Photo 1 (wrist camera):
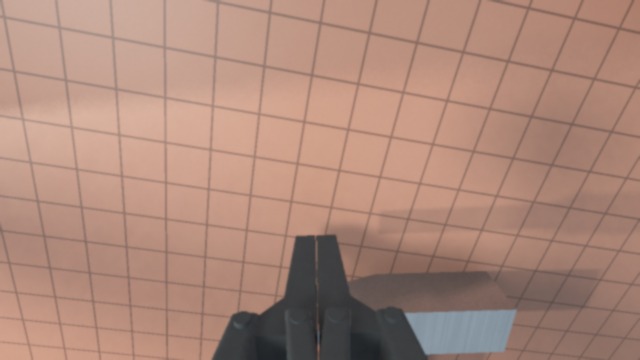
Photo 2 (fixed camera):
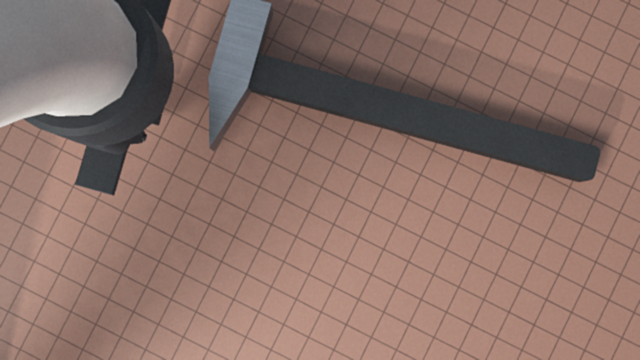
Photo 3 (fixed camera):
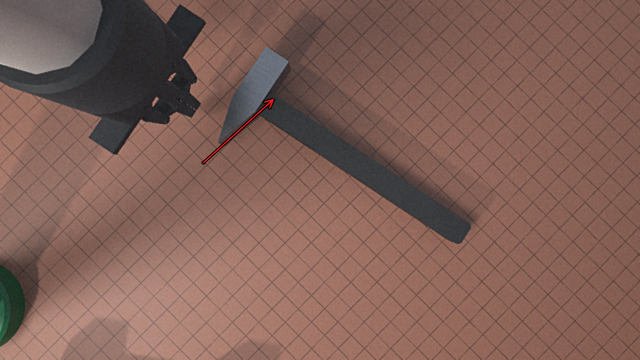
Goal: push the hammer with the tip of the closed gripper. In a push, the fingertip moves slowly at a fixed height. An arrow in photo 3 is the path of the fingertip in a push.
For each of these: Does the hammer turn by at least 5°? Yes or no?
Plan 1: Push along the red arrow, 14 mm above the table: No
